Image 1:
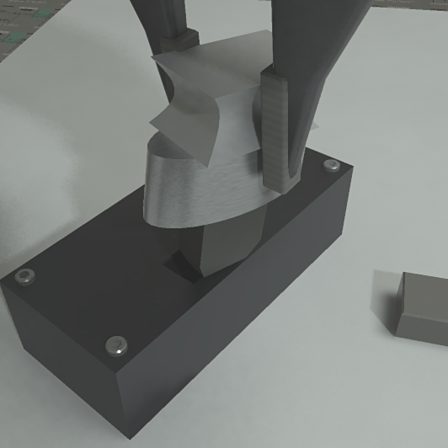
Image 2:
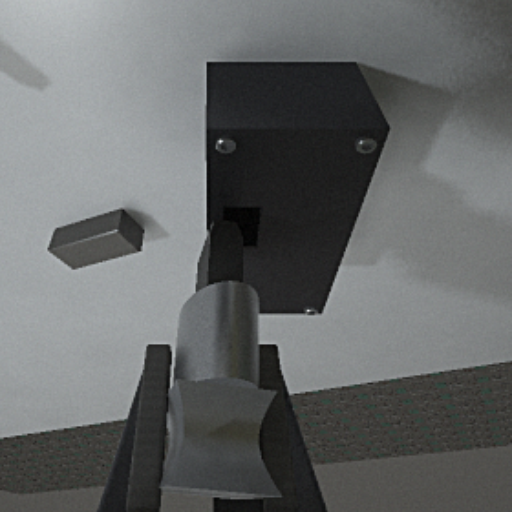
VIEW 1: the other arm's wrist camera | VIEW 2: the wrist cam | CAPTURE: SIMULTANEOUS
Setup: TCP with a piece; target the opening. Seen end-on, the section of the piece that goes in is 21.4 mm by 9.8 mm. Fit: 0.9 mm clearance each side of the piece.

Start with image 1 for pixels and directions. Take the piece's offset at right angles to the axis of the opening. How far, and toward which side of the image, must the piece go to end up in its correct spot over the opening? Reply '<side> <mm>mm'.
left 4mm
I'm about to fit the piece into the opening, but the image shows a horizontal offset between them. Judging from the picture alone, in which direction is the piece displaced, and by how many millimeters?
Right, 4 mm.
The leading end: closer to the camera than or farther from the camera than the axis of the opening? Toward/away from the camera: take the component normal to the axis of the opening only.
Closer
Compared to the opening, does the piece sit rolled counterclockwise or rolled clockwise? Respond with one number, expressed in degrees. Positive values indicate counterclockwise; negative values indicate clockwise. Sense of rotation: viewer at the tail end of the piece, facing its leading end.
-12
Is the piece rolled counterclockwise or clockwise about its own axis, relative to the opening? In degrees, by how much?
12° clockwise
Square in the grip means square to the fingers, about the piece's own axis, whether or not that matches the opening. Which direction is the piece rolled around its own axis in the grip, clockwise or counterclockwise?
Clockwise
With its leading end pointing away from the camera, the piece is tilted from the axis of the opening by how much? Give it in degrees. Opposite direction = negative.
-2
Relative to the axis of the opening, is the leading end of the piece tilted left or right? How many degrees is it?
6° left
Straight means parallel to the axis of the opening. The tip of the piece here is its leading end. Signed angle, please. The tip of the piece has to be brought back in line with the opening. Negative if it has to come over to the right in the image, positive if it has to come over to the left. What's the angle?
-6°
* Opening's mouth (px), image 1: (205, 251)
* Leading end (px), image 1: (217, 260)
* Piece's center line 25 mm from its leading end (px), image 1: (227, 187)
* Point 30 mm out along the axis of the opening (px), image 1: (202, 166)
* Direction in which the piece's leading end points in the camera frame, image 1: [-0.07, 0.76, 0.65]
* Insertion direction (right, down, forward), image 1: [0.04, 0.74, 0.67]
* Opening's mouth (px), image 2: (241, 228)
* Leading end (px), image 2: (220, 231)
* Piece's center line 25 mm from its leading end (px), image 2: (216, 317)
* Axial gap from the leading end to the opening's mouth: 3 mm
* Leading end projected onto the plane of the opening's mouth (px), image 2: (220, 223)
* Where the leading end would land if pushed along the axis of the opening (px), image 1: (217, 267)
